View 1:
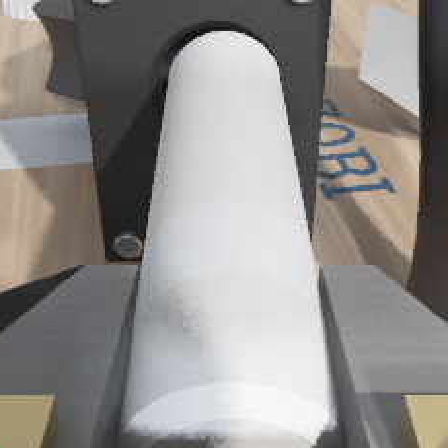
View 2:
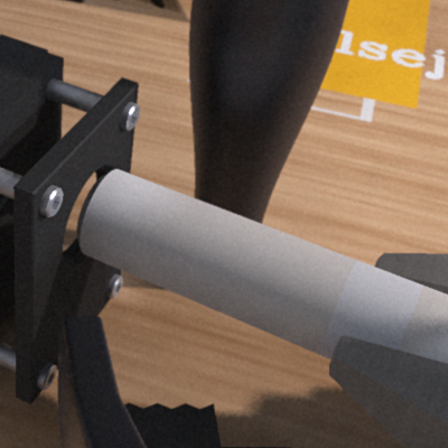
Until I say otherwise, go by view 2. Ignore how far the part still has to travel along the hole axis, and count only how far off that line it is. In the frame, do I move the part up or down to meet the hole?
down

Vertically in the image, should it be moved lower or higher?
Lower
